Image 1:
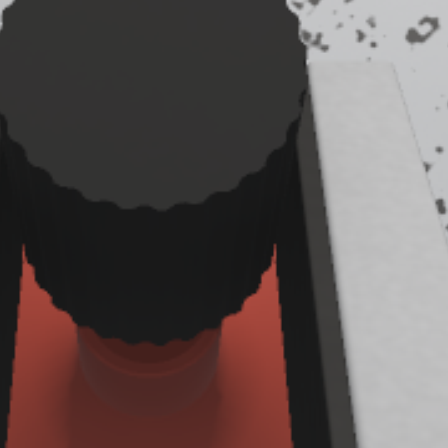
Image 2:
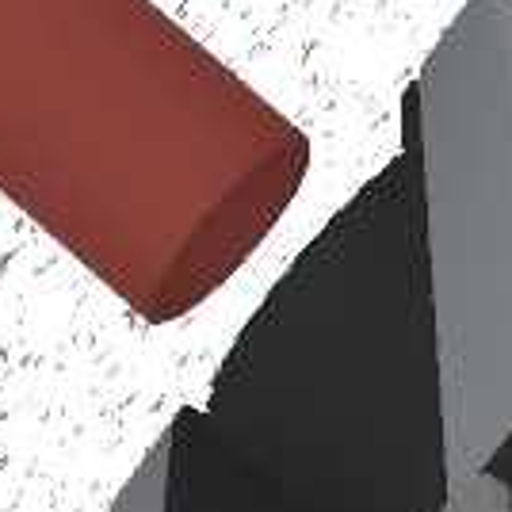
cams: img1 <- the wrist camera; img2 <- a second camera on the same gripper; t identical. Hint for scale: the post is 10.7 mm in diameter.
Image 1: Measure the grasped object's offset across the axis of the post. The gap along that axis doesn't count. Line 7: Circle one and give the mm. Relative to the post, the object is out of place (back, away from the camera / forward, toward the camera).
Back, away from the camera, 4.6 mm
